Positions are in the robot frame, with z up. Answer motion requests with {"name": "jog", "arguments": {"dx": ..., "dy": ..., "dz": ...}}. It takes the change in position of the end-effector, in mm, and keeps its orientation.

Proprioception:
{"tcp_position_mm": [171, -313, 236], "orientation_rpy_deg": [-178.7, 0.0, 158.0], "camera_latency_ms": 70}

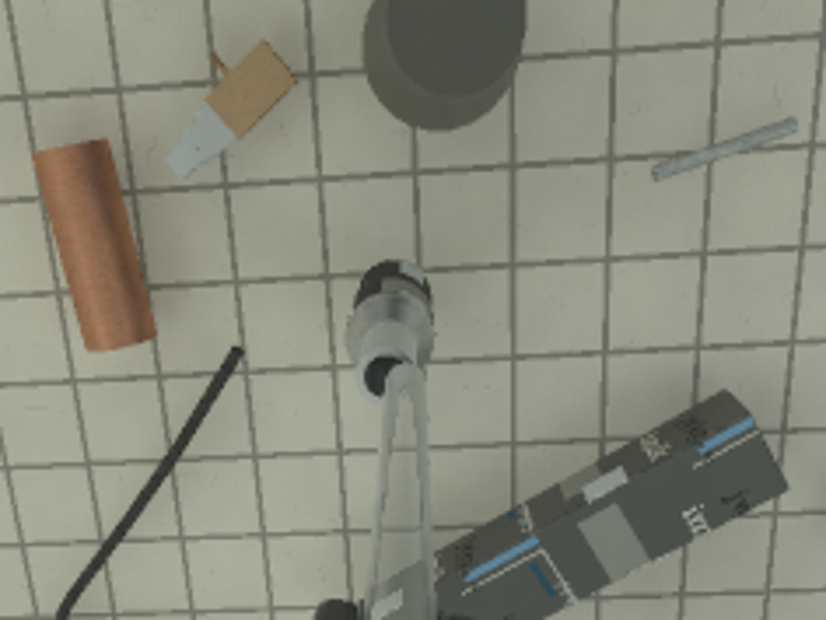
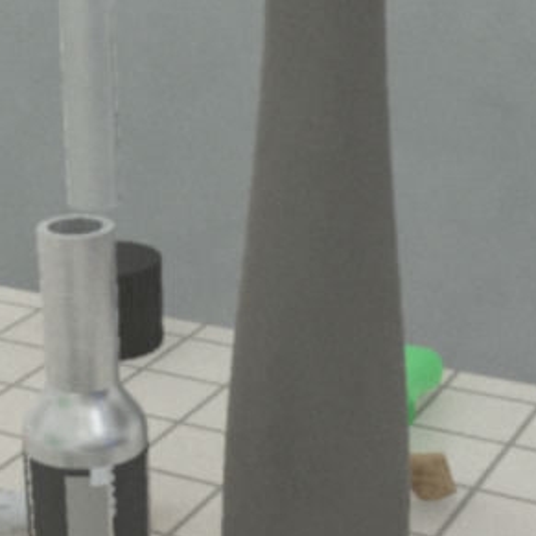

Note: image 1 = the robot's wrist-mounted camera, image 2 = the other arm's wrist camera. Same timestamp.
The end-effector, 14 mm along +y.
{"name": "jog", "arguments": {"dx": 0, "dy": 14, "dz": 0}}
